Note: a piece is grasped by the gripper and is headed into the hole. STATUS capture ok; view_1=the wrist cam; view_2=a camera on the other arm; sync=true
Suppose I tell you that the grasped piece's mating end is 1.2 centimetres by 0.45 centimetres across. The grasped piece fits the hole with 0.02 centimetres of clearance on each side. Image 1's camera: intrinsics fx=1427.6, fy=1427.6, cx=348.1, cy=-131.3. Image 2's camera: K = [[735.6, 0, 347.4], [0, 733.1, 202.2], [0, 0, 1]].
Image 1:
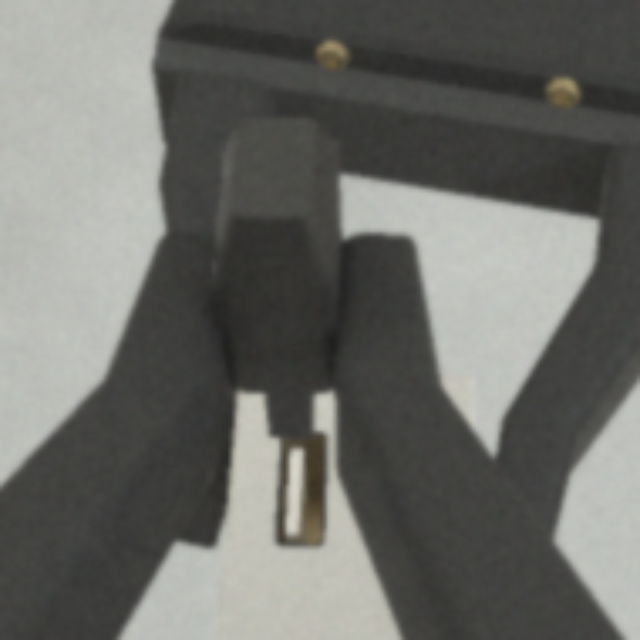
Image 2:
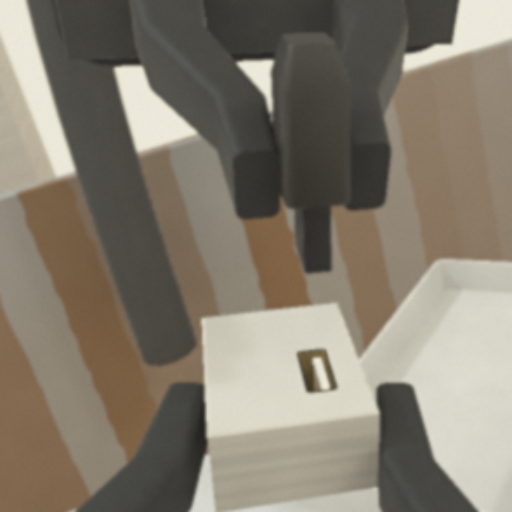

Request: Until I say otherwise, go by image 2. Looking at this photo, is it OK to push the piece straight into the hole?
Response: Yes. It's lined up and straight, so push it straight in.
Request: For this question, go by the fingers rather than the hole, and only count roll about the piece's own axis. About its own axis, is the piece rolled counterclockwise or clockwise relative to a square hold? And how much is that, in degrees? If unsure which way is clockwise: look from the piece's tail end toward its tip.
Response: 0.0°
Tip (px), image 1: (294, 383)
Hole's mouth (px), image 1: (302, 487)
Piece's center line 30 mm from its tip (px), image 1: (278, 210)
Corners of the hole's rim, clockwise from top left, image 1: (284, 434), (325, 435), (321, 543), (277, 542)
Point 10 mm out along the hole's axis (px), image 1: (298, 444)
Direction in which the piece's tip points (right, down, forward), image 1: [0.02, 0.75, 0.66]
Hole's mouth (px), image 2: (316, 369)
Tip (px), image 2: (312, 257)
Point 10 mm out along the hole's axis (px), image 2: (315, 322)
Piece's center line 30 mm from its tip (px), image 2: (308, 81)
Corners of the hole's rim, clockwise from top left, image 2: (298, 352), (323, 349), (336, 388), (308, 392)
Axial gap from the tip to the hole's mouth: 22.6 mm
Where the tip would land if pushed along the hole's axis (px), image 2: (316, 370)
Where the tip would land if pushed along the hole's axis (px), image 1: (302, 486)
